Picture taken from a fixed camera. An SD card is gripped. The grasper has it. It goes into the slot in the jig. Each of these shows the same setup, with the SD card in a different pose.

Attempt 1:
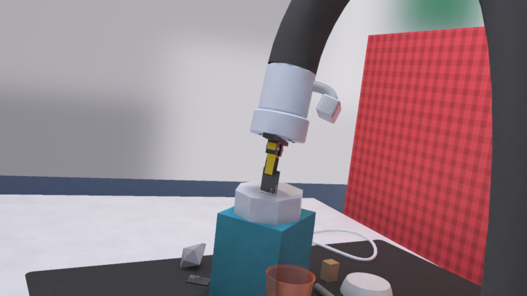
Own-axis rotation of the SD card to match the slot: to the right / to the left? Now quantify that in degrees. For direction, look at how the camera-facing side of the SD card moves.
left, 1.5°
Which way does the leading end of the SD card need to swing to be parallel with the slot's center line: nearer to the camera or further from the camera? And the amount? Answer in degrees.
nearer, 2.5°
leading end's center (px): (268, 192)
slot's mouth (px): (268, 194)

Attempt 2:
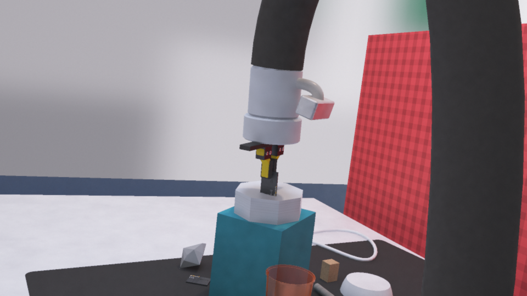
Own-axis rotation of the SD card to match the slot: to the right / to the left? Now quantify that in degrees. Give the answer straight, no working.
0.0°
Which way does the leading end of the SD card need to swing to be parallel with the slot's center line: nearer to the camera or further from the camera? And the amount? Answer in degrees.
0.0°
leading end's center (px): (268, 194)
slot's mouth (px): (268, 194)

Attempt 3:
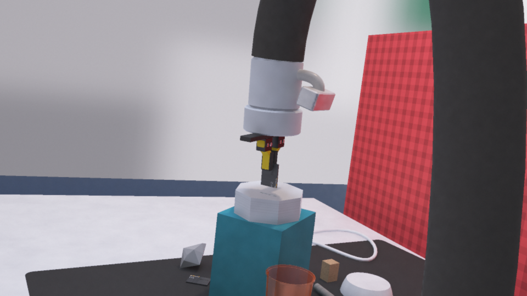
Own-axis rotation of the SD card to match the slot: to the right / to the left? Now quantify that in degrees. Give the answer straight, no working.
0.0°
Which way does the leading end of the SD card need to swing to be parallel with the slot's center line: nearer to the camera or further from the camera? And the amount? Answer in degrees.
0.0°
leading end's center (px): (268, 186)
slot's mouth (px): (268, 194)

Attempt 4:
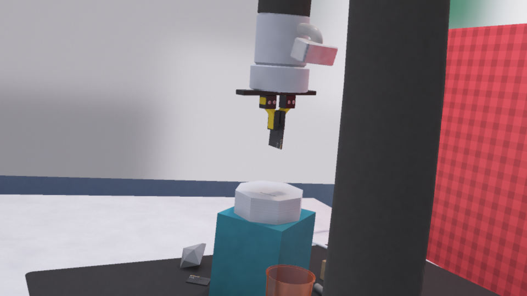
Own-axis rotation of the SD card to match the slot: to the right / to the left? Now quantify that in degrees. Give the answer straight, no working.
right, 18.3°
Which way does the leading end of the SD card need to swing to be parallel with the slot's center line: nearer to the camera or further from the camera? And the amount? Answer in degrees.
nearer, 2.0°
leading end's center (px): (275, 147)
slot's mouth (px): (268, 194)
